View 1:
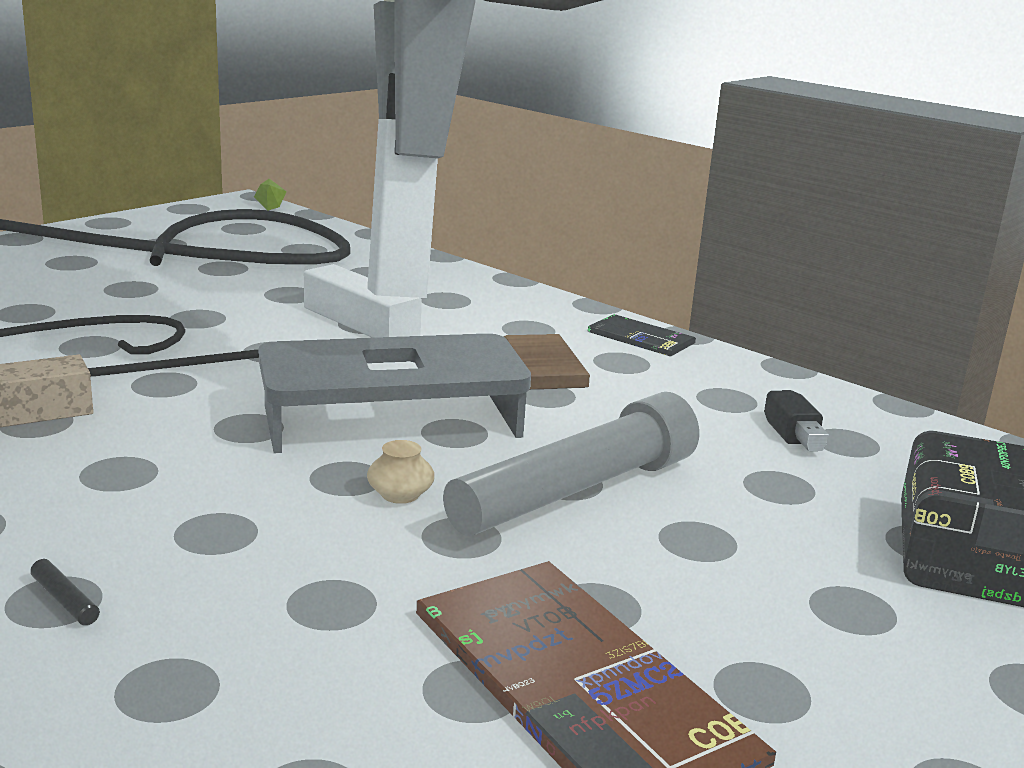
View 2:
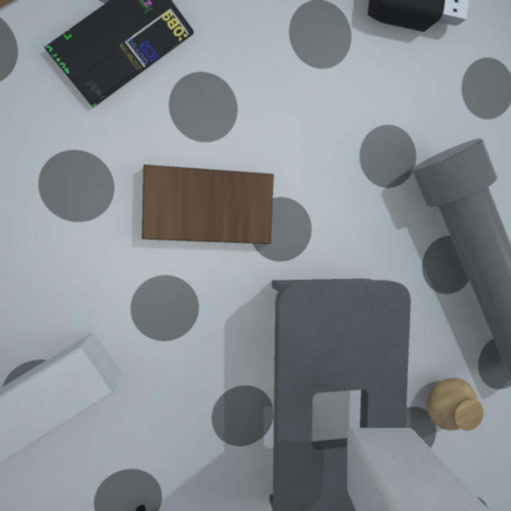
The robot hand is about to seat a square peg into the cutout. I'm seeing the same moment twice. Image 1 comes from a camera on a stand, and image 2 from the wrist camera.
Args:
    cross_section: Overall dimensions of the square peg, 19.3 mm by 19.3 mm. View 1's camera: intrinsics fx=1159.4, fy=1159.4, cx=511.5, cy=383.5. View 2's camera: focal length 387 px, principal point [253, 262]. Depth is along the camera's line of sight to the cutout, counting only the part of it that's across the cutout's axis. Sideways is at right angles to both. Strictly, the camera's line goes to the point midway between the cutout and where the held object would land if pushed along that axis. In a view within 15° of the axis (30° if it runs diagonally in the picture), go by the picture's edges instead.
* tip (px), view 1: [396, 293]
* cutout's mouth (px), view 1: [392, 358]
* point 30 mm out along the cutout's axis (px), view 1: [394, 283]
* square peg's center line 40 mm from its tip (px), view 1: [404, 183]
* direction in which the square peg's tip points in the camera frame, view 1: [-0.09, 0.98, 0.20]
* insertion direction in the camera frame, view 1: [-0.06, 0.92, 0.39]
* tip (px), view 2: [380, 461]
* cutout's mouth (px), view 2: [340, 419]
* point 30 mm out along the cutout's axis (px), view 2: [383, 471]
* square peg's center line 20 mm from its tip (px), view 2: [408, 505]
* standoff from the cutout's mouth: 27 mm
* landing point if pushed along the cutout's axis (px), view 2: [343, 417]
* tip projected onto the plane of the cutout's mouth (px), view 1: [395, 359]
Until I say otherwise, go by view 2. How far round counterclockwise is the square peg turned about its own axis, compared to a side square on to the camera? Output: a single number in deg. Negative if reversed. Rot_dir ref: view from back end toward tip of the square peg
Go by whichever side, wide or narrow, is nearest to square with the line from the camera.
-33
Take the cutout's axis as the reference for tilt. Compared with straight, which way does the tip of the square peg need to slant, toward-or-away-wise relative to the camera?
Toward the camera
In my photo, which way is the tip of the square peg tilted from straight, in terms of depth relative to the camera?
Away from the camera
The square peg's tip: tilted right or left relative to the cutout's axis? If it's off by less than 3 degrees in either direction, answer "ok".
right
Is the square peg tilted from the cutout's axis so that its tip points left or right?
right
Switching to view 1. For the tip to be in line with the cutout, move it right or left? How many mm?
left, 1 mm
